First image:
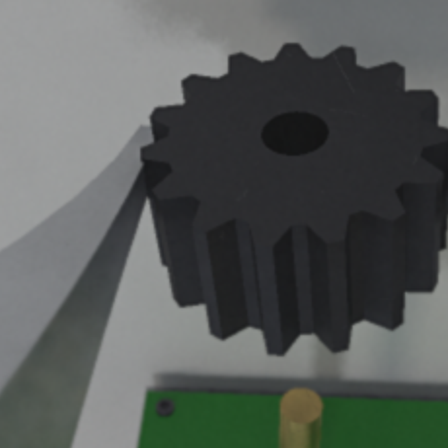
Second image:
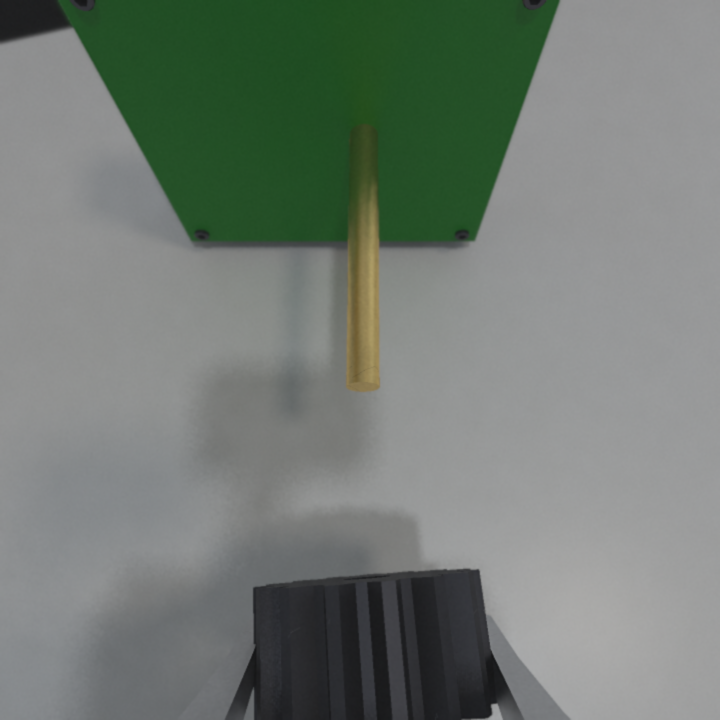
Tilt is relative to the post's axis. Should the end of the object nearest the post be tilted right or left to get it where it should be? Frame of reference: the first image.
left
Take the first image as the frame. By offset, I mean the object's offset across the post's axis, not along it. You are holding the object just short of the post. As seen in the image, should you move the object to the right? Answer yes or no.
Yes
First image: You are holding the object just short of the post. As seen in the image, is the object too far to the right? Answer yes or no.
No
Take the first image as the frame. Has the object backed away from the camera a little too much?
Yes
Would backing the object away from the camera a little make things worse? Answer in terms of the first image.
Yes
